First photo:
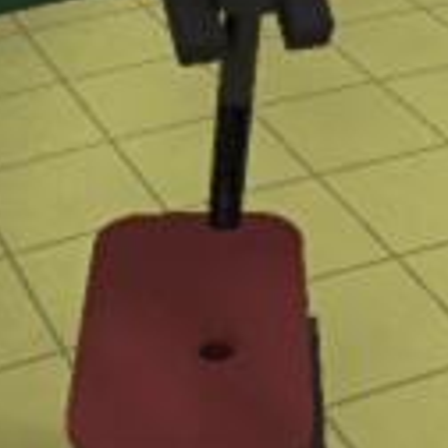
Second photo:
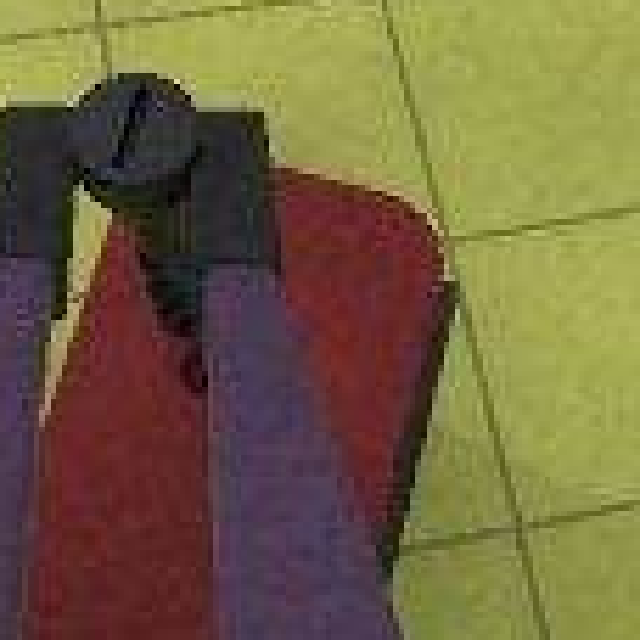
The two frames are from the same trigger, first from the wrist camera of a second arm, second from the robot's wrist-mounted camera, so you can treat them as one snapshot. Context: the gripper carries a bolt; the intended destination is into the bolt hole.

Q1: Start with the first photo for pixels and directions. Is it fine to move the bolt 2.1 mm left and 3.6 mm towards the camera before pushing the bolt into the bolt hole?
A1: No. Swing the bolt's top 6° left and 4° towards the camera, pivoting on its tip. Then make that move, and guide it straight in.
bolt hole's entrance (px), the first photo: (215, 344)
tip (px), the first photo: (223, 224)
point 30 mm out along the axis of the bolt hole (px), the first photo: (210, 201)
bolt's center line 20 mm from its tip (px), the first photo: (233, 117)
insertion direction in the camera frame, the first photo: [0.01, 0.70, 0.71]
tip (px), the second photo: (185, 315)
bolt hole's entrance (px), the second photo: (207, 366)
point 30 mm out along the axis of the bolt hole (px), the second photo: (213, 262)
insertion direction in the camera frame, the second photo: [-0.02, 0.55, 0.83]
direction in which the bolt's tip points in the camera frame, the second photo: [0.09, 0.52, 0.85]
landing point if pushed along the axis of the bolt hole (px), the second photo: (182, 389)
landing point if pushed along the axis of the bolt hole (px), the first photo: (226, 331)
